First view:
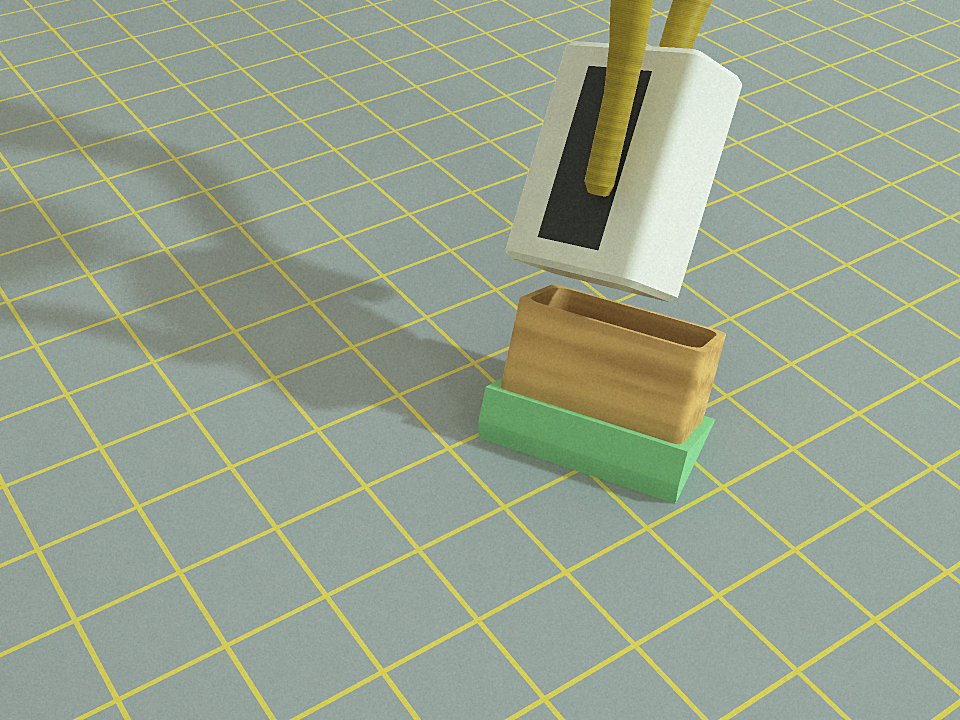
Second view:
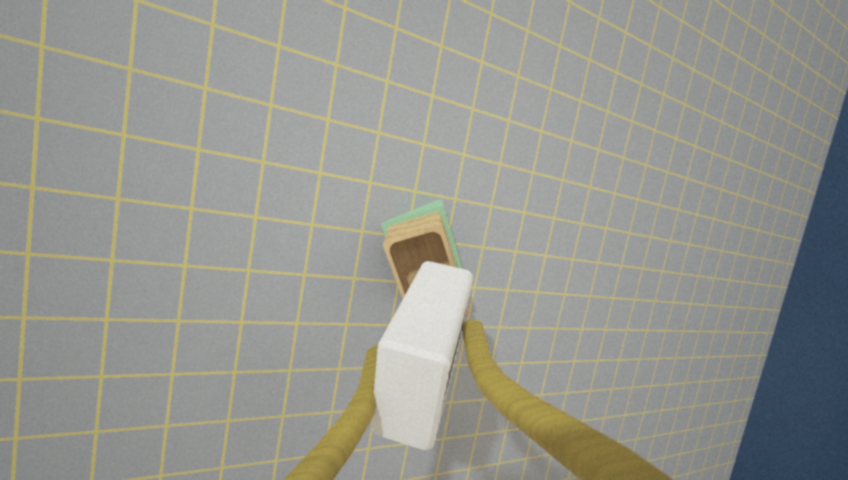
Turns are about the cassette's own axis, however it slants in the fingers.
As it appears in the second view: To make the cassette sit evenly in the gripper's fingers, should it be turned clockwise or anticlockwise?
Anticlockwise
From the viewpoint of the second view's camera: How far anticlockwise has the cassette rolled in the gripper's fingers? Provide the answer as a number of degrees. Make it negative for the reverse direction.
-25
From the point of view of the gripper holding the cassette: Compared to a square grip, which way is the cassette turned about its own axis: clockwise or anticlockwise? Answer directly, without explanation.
Clockwise
